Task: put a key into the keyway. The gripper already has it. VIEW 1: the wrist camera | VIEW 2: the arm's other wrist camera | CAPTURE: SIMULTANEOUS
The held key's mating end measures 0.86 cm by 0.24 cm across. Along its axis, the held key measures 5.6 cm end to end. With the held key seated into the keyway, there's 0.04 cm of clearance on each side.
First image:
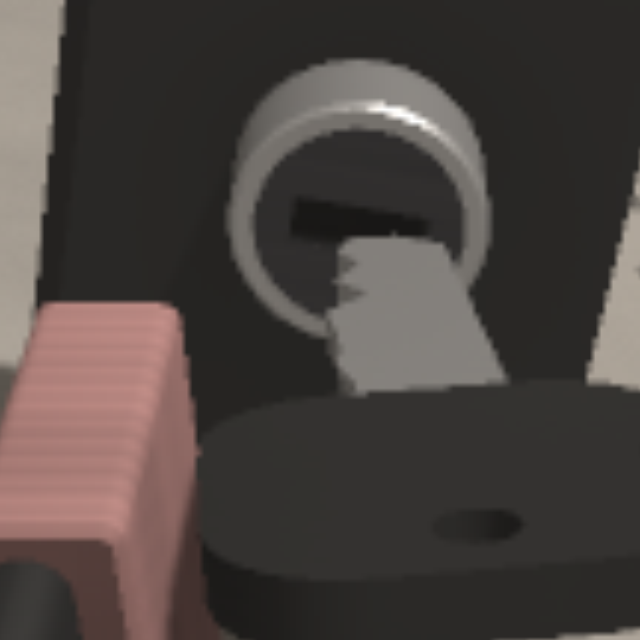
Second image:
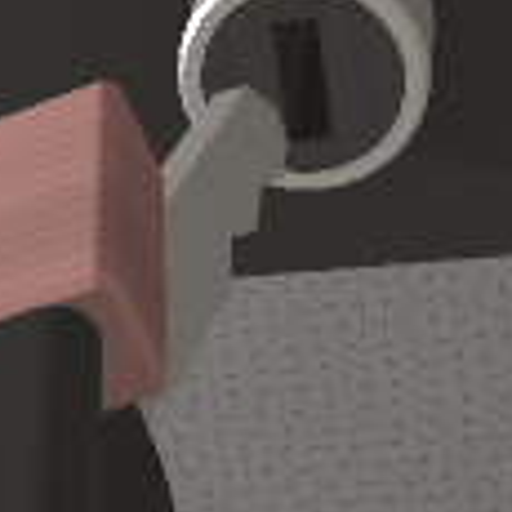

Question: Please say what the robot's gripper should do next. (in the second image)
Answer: Swing the key's back end 10.7 deg right, pivoting on its tip. Twist it 12.3 deg clockwise, as seen from its back end. Shift the key 1.9 mm right. Then guide it straight in.
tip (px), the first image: (373, 254)
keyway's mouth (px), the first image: (359, 229)
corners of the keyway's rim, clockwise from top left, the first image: (295, 196), (431, 219), (422, 261), (288, 239)
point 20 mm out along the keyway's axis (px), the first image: (358, 362)
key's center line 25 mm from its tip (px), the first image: (413, 372)
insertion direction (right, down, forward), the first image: [-0.07, -0.52, 0.85]
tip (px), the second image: (265, 128)
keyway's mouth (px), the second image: (302, 81)
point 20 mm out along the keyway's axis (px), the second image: (276, 224)
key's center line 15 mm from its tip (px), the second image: (198, 232)
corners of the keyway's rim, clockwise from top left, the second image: (270, 22), (316, 17), (333, 138), (289, 142)
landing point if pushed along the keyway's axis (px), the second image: (276, 76)
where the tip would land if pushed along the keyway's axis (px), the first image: (373, 206)
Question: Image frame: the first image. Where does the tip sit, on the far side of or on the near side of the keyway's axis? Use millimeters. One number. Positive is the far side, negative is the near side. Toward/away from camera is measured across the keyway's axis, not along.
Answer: -1.7
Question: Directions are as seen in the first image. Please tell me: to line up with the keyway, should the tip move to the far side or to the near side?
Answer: far side
